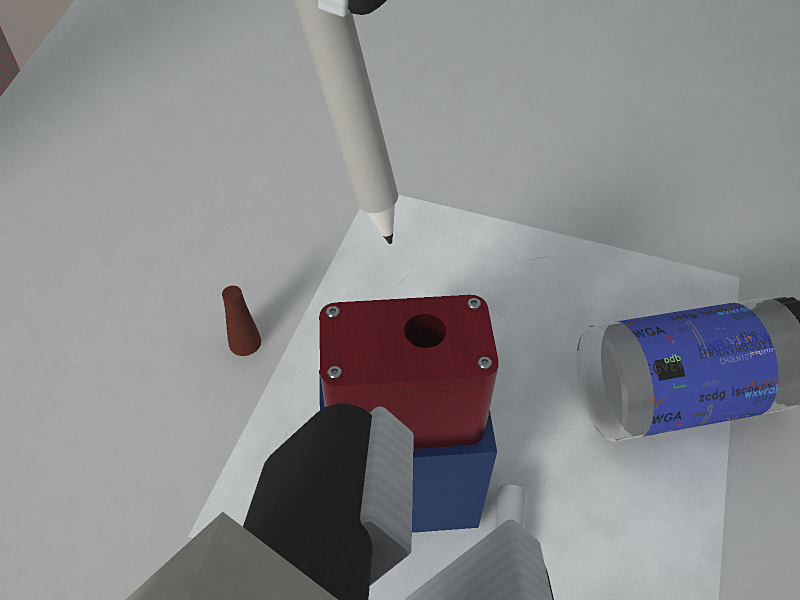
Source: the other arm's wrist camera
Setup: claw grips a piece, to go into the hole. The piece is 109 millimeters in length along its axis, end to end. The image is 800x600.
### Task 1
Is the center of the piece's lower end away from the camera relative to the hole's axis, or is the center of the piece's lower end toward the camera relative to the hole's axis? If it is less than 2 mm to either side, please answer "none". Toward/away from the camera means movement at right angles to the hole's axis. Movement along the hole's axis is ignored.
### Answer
Away
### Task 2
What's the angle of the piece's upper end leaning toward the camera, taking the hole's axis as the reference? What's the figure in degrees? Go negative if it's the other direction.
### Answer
-2
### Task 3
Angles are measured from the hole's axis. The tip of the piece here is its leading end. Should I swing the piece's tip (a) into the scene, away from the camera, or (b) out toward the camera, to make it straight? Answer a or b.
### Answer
a
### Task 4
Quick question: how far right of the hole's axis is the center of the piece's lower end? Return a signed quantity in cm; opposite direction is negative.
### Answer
-1.4
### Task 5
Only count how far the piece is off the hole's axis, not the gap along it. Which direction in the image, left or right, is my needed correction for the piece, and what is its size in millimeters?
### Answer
Right, 14 mm
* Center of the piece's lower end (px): [390, 242]
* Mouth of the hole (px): [425, 330]
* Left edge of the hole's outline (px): [404, 329]
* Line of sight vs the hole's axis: 36°
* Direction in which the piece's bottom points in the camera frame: [0.19, 0.65, 0.74]
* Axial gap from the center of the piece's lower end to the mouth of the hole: 4.5 cm
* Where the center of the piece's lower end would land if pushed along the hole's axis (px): [390, 319]
